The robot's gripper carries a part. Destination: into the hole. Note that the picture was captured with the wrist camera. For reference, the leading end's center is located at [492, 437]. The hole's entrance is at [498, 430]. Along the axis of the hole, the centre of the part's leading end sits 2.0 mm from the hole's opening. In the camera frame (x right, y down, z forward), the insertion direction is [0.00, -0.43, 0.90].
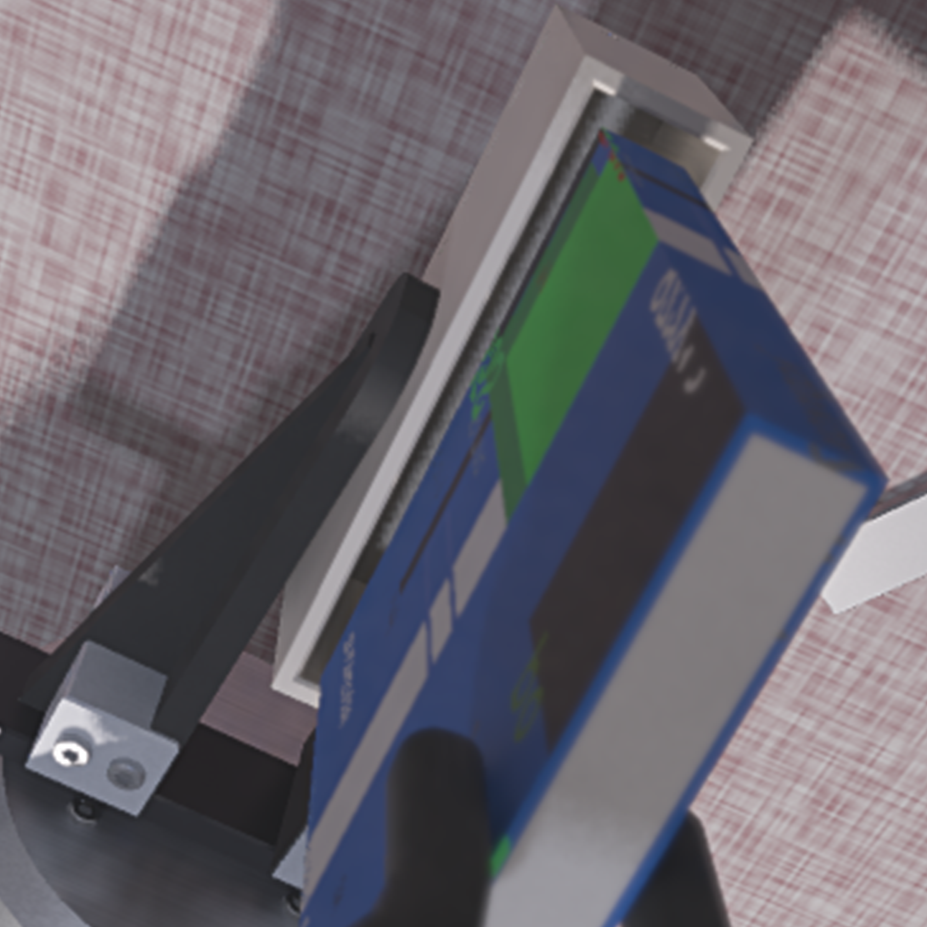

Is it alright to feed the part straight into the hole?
Yes. It's lined up and straight, so push it straight in.
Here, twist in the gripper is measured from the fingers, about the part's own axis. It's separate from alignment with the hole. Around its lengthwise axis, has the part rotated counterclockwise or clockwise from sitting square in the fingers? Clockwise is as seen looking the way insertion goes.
clockwise
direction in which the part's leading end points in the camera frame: [0.00, -0.43, 0.90]
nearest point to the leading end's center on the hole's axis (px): [498, 435]
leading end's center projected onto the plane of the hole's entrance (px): [492, 431]
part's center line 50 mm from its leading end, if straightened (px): [515, 613]
